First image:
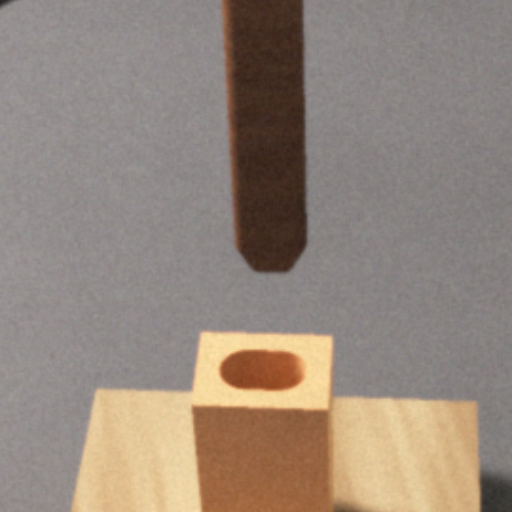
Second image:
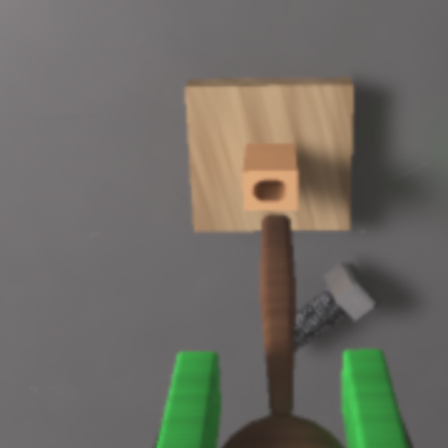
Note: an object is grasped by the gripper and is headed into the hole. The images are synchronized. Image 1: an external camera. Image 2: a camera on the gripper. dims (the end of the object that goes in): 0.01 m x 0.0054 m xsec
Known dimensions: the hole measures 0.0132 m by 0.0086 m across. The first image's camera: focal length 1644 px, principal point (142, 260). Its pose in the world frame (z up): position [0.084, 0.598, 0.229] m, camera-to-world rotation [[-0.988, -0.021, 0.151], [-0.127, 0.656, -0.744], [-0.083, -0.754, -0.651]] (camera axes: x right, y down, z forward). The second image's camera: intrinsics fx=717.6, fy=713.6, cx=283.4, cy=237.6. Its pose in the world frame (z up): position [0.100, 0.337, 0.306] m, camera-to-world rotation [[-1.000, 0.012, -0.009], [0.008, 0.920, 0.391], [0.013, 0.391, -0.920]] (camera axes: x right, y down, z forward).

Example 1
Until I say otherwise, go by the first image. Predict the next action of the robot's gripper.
Shift the object 0.19 cm left and 0.22 cm farther from the camera. Then push it straight in.
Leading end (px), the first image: (271, 265)
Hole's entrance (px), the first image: (262, 369)
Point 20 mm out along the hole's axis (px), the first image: (257, 269)
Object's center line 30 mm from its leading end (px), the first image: (265, 88)
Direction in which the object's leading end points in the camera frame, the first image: [0.08, 0.75, 0.65]
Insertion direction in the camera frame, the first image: [0.08, 0.75, 0.65]
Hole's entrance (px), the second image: (270, 190)
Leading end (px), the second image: (276, 217)
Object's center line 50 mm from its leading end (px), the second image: (278, 283)
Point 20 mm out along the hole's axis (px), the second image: (270, 210)
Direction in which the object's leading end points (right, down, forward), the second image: [-0.02, -0.39, 0.92]
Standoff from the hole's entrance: 2.26 cm
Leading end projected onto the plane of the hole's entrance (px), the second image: (276, 195)
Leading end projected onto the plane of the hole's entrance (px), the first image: (276, 379)

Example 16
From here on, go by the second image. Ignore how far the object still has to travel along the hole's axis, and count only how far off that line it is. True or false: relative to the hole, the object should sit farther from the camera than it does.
False

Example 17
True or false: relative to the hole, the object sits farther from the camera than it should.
True
